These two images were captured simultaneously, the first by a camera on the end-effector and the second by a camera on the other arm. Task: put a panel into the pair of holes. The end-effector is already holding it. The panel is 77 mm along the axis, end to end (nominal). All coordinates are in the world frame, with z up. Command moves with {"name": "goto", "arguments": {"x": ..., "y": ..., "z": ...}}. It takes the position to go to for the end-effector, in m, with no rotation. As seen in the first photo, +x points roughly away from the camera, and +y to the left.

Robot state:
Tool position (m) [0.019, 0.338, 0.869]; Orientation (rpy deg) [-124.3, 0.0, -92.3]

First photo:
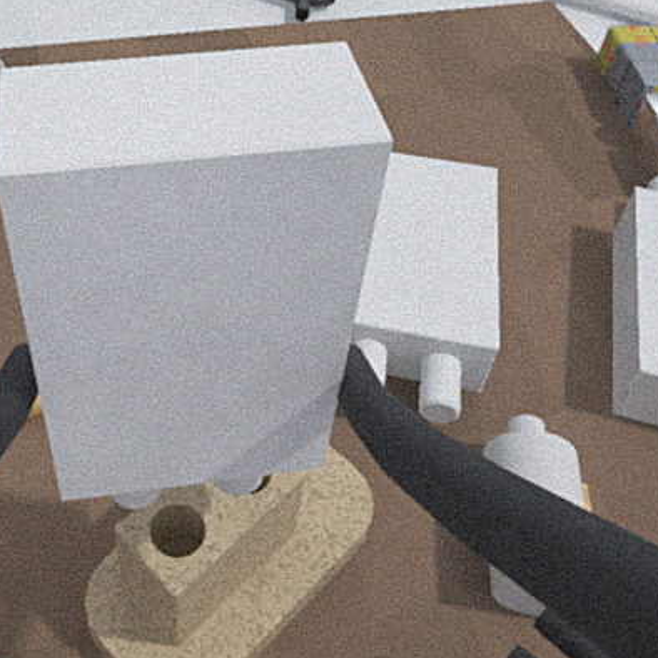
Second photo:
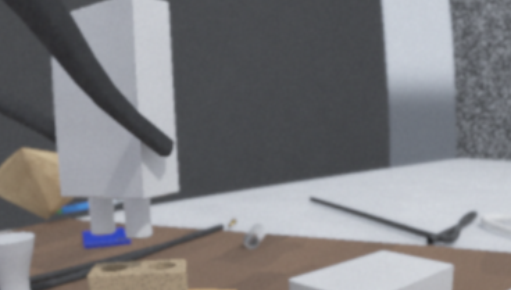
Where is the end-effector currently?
[0.019, 0.338, 0.869]

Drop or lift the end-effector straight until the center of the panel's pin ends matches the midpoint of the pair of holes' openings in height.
{"name": "goto", "arguments": {"x": 0.019, "y": 0.338, "z": 0.858}}

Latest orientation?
[-124.3, 0.0, -92.3]
